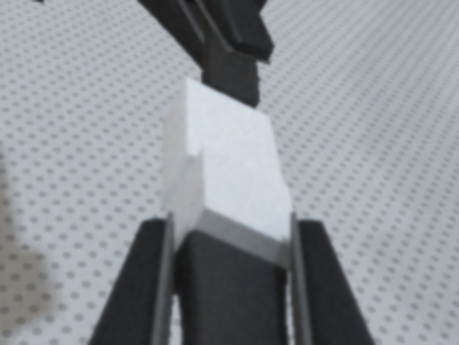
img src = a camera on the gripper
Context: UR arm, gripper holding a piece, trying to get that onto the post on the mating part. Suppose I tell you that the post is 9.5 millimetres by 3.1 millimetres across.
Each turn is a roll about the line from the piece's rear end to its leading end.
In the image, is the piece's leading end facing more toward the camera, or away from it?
away
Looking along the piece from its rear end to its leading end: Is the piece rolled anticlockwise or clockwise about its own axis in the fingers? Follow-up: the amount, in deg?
28 degrees clockwise
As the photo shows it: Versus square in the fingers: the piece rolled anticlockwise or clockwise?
clockwise
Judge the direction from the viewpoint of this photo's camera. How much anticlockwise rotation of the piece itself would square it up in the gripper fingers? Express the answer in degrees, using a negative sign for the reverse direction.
28
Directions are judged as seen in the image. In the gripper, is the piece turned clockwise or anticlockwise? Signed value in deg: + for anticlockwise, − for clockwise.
-28
